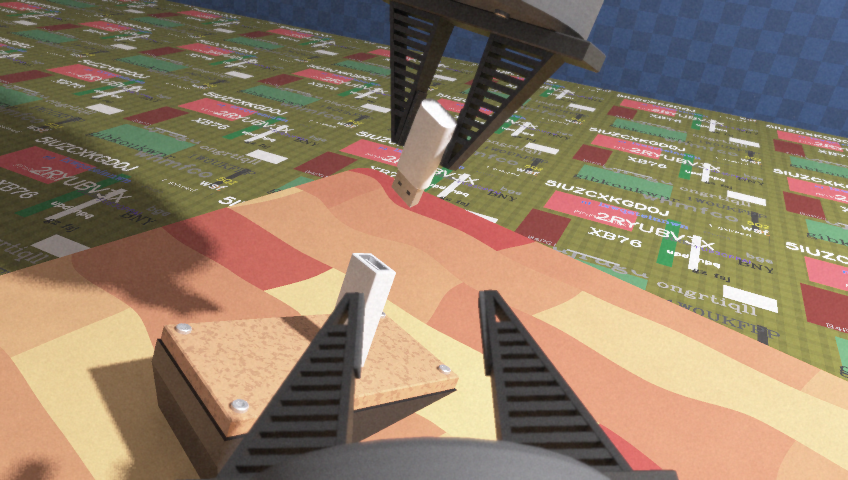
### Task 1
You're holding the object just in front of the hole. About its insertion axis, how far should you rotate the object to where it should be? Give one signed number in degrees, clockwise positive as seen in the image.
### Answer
+10°
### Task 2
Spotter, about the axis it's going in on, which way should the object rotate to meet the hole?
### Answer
Clockwise
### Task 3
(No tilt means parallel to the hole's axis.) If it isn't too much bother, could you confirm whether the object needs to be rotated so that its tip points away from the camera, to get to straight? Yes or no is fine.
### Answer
No
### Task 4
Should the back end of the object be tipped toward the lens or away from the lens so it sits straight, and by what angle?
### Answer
Away from the lens, 34°
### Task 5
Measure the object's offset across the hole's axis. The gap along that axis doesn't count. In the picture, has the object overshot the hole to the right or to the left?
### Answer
It has overshot to the right.
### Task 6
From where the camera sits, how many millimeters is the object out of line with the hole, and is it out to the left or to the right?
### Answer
2.9 mm, to the right
